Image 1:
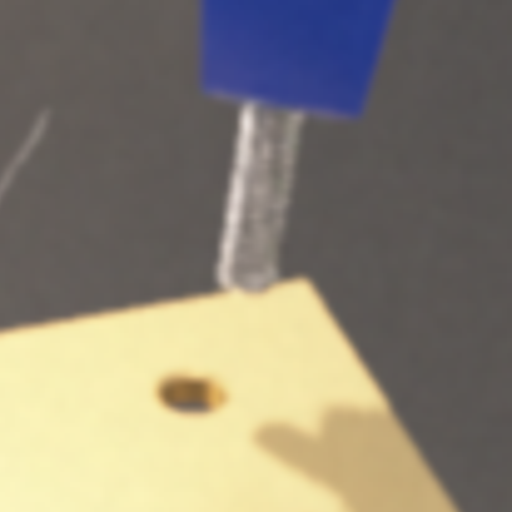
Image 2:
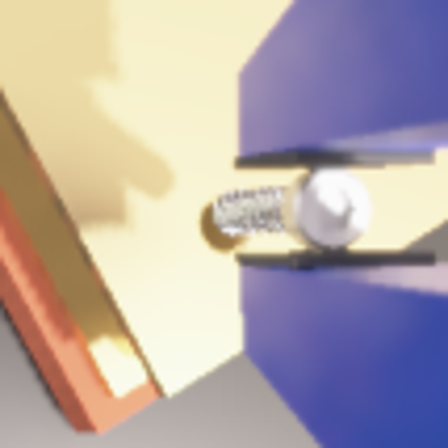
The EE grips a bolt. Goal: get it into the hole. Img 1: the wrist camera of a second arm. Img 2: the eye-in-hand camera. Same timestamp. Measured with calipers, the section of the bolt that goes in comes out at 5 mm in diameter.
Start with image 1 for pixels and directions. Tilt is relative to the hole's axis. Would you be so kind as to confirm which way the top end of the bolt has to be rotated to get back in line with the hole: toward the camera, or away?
Toward
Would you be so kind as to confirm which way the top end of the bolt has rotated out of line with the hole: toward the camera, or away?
Away
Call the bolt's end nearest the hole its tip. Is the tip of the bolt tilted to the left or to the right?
The tip is tilted to the left.
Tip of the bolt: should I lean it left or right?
Right.
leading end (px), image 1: x=246, y=283
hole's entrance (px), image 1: x=192, y=391
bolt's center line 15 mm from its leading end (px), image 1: x=270, y=133
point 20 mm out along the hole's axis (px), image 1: x=199, y=209
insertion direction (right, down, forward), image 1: [-0.06, 0.76, 0.64]
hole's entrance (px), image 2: x=225, y=224
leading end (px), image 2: x=233, y=211
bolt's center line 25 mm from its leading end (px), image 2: x=317, y=209
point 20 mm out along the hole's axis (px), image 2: x=298, y=203
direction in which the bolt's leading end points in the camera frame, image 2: [-0.38, -0.01, 0.93]
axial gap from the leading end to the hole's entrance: 0.0127 m
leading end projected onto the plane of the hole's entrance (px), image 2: x=190, y=224
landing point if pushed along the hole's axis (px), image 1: x=241, y=397
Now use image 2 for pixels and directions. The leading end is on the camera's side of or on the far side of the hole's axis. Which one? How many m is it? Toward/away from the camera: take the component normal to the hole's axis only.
camera's side, 0.0043 m
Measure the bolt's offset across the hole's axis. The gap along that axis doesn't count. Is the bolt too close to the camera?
Yes.
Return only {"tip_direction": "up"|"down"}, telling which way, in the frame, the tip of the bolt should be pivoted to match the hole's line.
{"tip_direction": "down"}
